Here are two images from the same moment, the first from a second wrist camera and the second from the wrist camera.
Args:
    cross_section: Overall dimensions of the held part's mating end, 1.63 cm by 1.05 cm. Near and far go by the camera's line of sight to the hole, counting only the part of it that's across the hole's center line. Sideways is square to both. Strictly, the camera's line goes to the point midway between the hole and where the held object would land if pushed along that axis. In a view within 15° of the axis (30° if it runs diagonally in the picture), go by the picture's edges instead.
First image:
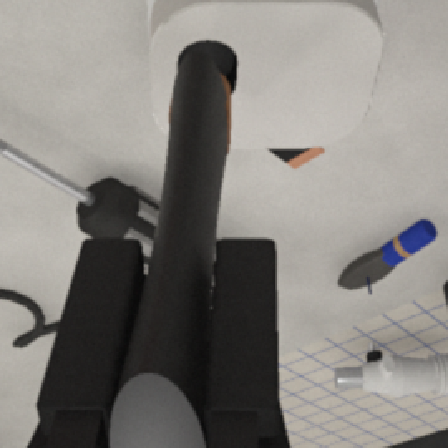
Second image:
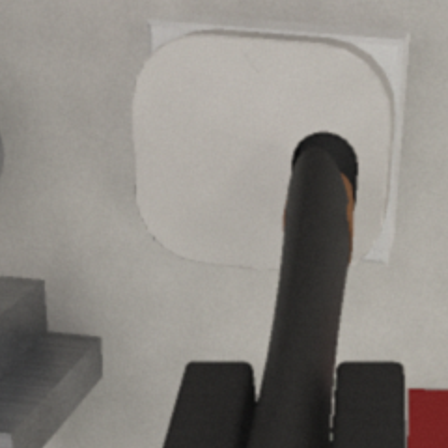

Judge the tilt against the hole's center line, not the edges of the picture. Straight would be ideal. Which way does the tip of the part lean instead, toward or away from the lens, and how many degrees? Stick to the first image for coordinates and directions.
Away from the lens, 15.0°
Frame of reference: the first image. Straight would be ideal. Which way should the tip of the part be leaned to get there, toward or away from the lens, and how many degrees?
Toward the lens, 15.0°
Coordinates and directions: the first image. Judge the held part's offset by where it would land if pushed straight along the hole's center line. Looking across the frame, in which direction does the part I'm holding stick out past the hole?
To the left.
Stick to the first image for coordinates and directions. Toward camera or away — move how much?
1.8 mm away from the camera.
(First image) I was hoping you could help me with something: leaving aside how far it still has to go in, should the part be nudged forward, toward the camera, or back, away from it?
back
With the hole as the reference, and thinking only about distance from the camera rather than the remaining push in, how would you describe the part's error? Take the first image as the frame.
Closer to the camera than the target
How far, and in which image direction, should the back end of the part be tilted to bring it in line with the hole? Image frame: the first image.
4.8° to the right
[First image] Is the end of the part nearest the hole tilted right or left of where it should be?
right
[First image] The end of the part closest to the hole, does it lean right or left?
It leans right.
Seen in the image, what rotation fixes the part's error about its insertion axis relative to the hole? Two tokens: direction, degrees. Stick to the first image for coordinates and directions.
clockwise 3.5
